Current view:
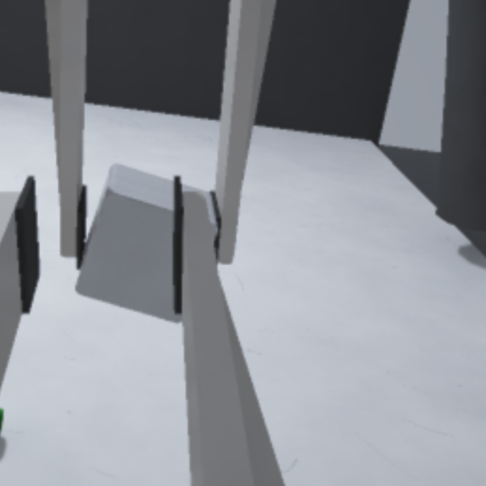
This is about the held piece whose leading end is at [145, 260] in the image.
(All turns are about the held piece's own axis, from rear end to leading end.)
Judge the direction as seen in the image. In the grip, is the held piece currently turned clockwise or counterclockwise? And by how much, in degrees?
Clockwise, 15°
